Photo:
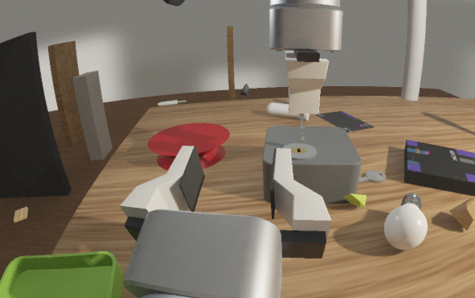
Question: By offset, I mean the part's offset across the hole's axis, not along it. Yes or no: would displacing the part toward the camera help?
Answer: Yes
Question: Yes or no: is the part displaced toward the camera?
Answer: No
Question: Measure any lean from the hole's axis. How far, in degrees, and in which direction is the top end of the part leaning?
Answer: 5° to the left
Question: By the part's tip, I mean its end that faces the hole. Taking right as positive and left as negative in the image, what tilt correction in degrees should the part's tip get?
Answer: -5°
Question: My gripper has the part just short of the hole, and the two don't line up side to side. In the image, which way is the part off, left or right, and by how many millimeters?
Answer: Right, 3 mm
